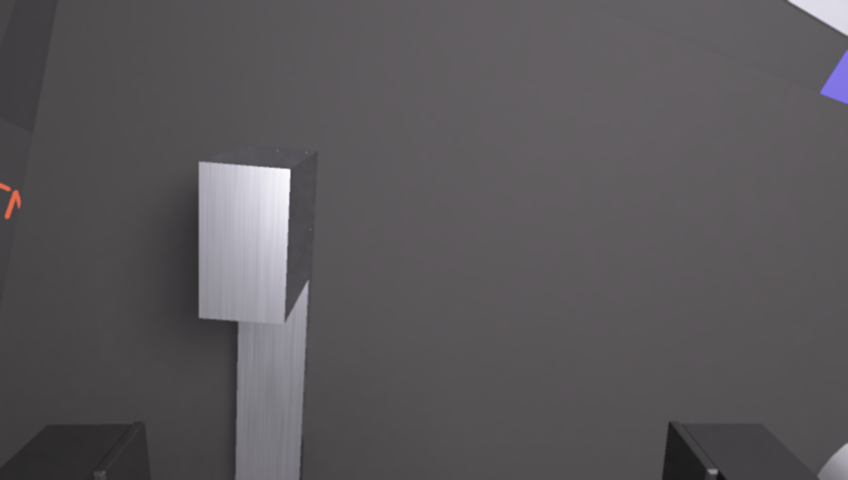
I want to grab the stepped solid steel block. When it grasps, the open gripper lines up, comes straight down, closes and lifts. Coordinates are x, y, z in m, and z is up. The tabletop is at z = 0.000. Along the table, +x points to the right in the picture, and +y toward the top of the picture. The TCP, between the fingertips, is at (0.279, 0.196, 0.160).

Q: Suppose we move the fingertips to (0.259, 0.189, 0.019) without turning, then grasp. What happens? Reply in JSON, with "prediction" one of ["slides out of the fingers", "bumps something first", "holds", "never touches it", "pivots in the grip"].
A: {"prediction": "bumps something first"}

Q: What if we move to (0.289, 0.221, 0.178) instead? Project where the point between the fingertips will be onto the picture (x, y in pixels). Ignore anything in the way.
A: (482, 392)

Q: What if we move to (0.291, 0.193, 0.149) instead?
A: (473, 450)

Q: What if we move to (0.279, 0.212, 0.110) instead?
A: (409, 288)
